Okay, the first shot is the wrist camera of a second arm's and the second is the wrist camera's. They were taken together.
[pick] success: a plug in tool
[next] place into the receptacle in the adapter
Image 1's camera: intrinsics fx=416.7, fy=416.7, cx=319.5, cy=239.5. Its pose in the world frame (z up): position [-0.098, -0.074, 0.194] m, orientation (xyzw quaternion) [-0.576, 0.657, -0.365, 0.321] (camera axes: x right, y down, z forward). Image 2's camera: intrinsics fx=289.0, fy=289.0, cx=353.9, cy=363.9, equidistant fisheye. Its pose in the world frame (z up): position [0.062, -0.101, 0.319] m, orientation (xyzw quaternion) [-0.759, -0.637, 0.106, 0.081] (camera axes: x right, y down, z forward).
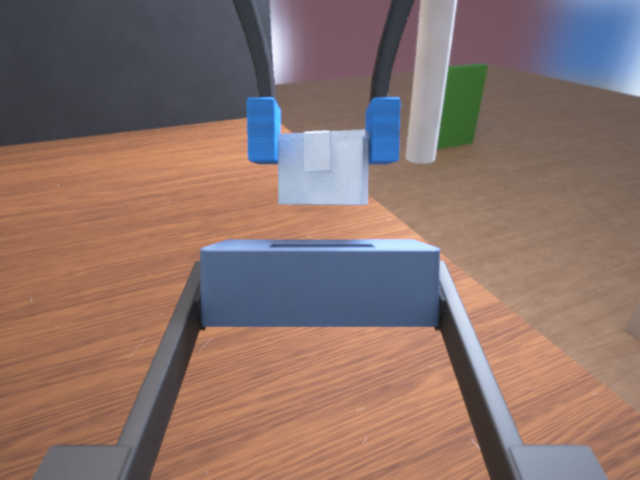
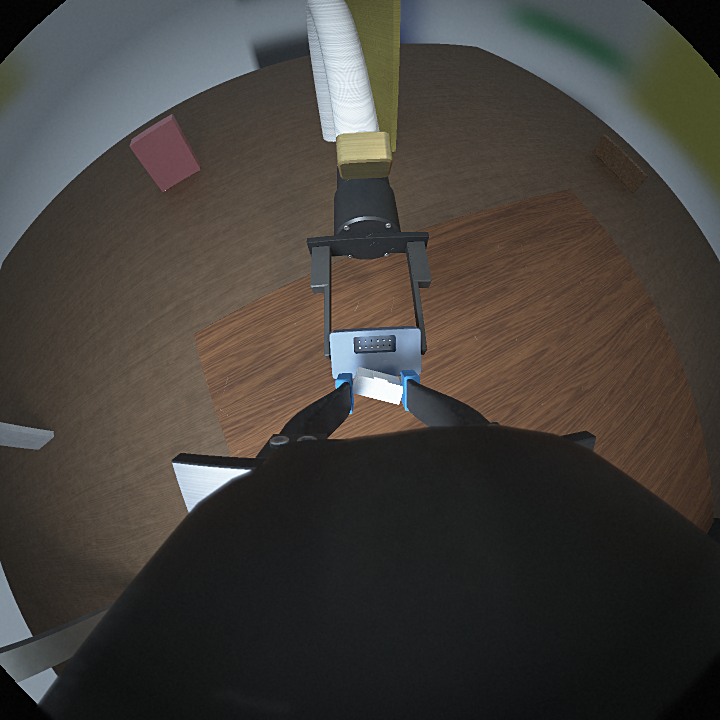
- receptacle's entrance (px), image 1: (322, 245)
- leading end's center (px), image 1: (323, 204)
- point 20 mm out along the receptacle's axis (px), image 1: (322, 173)
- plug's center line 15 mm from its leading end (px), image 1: (323, 158)
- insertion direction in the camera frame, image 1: [0.00, 1.00, 0.08]
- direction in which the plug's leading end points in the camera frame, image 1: [-0.01, 1.00, 0.08]
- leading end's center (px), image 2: (376, 379)
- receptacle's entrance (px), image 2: (374, 344)
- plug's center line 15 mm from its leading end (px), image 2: (377, 386)
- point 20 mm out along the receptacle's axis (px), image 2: (376, 349)
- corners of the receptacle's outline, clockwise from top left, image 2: (353, 337), (395, 334), (396, 351), (354, 353)
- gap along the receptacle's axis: 11.5 mm
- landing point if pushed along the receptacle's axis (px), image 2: (375, 375)
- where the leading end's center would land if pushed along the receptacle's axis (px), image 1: (322, 239)

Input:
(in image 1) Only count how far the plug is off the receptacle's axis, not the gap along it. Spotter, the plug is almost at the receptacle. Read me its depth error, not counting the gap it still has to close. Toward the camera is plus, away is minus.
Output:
-21.7 mm

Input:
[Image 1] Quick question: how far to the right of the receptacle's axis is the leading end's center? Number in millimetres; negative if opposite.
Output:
0.3

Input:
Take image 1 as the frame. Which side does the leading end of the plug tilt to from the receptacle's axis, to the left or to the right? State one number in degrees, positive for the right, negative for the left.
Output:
0

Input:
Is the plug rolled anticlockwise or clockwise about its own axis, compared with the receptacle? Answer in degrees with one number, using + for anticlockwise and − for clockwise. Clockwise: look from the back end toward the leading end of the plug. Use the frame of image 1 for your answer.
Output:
-18

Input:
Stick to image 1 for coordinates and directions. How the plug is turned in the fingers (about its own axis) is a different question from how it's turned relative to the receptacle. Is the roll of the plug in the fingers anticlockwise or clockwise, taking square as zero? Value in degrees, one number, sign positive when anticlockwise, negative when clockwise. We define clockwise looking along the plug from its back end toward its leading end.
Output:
-18

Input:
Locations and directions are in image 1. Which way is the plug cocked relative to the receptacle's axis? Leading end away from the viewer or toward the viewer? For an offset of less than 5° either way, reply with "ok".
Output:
ok

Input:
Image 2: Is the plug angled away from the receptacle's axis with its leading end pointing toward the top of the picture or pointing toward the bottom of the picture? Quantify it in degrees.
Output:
0°

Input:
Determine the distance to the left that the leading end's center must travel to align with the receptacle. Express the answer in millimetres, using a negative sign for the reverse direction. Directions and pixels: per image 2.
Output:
0.9

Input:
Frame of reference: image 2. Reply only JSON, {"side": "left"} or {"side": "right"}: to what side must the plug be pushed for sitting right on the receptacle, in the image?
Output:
{"side": "left"}
